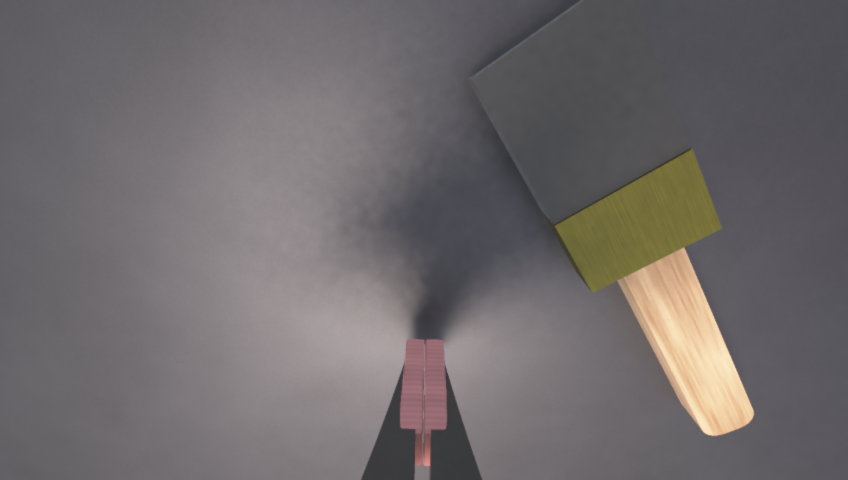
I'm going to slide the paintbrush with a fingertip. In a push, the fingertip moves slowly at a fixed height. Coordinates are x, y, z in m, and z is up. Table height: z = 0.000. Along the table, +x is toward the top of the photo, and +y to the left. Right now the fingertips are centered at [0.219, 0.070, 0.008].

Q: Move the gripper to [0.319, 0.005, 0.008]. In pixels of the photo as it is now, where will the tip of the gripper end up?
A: [703, 22]

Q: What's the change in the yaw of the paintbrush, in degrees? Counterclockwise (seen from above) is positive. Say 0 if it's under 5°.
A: -35

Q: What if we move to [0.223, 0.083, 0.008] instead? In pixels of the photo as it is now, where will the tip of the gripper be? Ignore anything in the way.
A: [389, 345]

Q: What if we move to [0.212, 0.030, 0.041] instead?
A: [572, 460]
